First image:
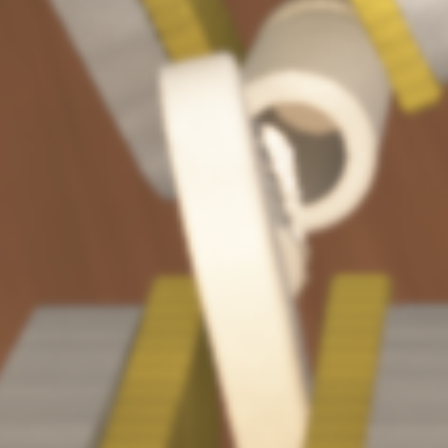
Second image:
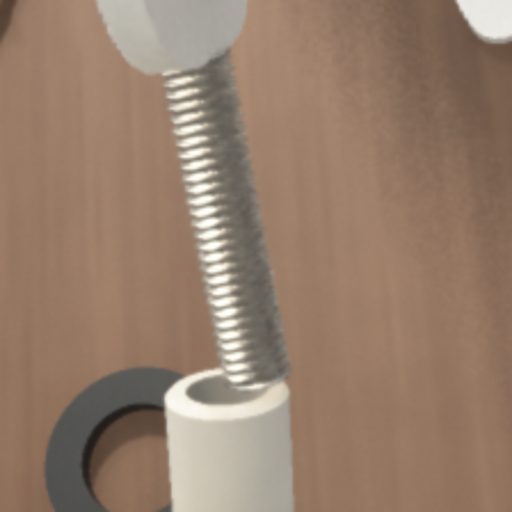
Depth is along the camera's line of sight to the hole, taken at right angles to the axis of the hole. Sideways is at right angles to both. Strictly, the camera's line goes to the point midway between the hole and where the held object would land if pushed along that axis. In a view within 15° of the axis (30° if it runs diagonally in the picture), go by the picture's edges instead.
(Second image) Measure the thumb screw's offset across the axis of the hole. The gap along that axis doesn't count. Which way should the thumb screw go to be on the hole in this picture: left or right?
left
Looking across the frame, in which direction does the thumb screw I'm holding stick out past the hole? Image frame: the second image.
To the right.
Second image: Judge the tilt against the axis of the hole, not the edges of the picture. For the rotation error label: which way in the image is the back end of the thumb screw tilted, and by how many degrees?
Left, 8°
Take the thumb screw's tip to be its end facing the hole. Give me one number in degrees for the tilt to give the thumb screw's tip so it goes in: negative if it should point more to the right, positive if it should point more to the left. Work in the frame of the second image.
+8°
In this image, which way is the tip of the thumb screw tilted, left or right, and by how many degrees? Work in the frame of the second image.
Right, 8 degrees
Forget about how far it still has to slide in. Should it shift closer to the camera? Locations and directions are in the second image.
No
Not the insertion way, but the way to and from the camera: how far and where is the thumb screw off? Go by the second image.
0.9 mm too close to the camera
